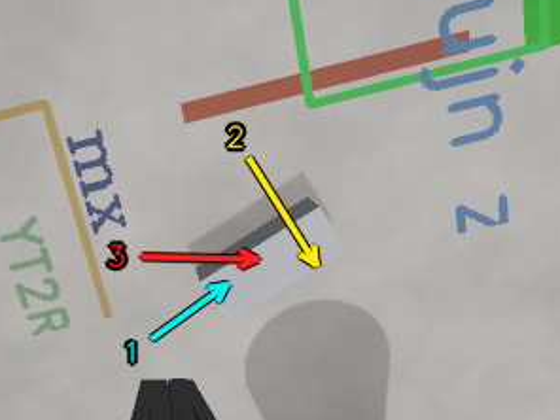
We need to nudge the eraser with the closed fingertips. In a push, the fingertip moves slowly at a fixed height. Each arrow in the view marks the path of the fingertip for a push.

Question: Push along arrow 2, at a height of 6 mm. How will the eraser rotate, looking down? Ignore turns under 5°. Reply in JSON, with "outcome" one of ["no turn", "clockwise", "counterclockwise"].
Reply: {"outcome": "clockwise"}
